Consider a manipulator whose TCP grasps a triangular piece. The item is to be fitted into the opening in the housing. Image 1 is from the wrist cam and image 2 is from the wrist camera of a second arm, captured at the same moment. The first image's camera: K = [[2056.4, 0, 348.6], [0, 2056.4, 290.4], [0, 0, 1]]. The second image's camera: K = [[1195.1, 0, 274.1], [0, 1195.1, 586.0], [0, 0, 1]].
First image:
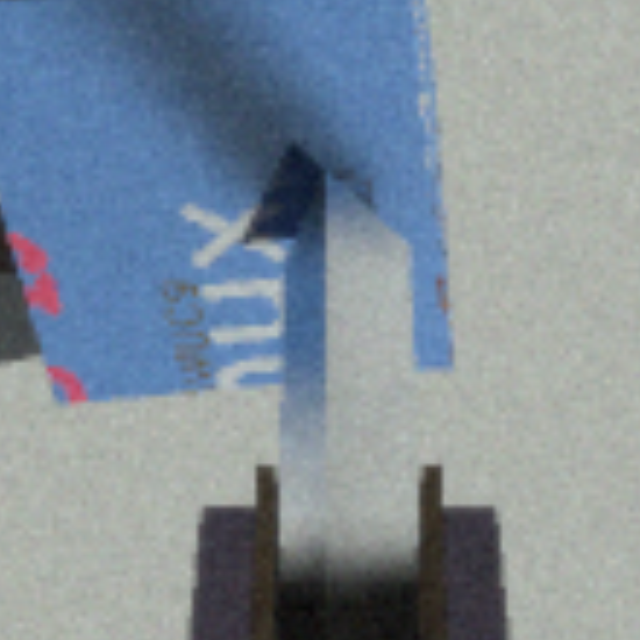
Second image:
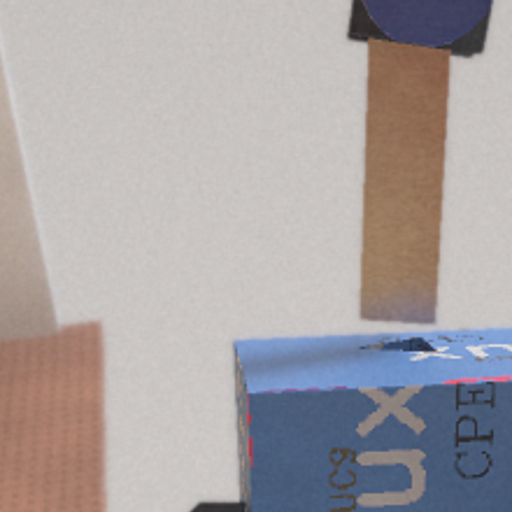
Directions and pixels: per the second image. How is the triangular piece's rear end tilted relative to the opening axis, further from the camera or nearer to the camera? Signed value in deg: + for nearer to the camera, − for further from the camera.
-0.4
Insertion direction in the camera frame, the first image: [0.00, -0.64, 0.77]
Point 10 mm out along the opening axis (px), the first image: [300, 311]
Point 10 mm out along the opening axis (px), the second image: [405, 239]
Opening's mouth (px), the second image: [404, 345]
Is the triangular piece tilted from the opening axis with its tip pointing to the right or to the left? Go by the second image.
Left
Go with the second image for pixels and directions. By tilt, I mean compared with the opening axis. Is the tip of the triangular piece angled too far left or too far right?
Too far left
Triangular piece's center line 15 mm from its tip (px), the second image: [410, 157]
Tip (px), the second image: [403, 319]
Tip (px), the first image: [339, 226]
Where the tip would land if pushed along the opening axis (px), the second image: [403, 341]
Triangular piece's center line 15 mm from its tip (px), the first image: [340, 404]
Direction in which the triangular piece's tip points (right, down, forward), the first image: [-0.01, -0.66, 0.75]
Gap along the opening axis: 2.2 mm
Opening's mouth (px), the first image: [302, 205]
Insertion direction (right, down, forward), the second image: [0.03, 0.93, 0.36]
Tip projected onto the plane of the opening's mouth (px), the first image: [339, 204]
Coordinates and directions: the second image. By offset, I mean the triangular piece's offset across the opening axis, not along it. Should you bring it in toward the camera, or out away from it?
In toward the camera
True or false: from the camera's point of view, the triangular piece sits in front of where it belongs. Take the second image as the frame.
False
